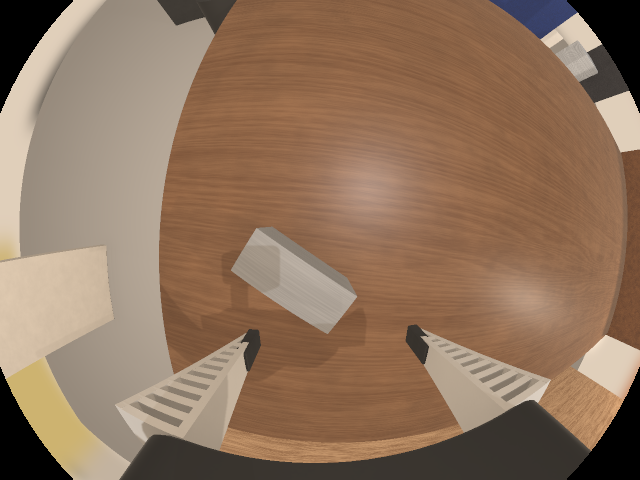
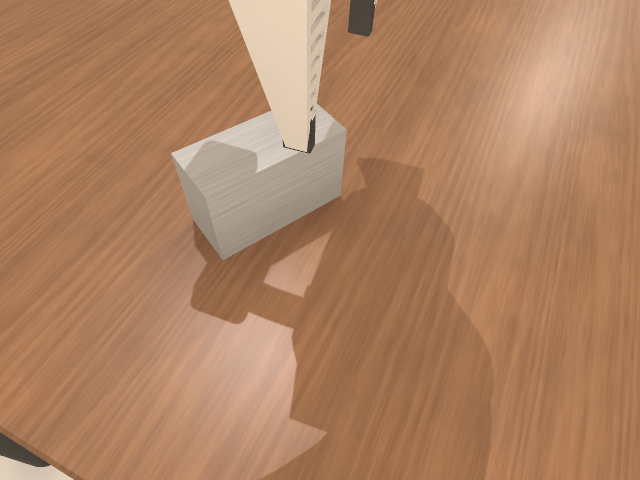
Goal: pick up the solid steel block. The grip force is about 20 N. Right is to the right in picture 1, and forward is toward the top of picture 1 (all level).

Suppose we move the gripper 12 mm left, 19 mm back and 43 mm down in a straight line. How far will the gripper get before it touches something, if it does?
All the way
